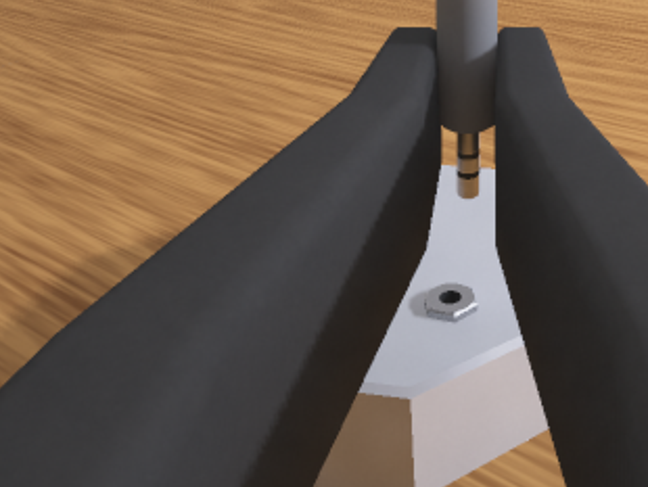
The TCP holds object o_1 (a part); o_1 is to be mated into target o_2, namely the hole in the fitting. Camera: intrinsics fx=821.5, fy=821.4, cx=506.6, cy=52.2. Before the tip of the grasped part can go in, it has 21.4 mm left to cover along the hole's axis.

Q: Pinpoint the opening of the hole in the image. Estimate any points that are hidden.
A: [450, 297]

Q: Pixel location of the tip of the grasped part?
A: [468, 195]

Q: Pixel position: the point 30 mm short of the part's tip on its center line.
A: [466, 21]

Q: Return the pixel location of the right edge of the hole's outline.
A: [461, 297]

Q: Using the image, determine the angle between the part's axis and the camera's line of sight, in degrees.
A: 55 deg

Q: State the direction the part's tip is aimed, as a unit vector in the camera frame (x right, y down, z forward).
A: [-0.01, 0.90, 0.43]

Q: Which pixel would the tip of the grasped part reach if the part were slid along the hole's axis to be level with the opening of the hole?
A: [470, 309]

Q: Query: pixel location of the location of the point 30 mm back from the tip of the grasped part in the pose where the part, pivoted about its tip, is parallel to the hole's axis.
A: [465, 13]

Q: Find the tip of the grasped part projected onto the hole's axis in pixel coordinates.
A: [447, 185]

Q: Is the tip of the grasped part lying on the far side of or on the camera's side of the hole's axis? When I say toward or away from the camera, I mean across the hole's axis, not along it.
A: camera's side

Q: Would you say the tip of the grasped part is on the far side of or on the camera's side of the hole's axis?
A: camera's side

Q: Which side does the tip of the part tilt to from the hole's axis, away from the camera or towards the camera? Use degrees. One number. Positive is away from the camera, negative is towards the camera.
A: 7
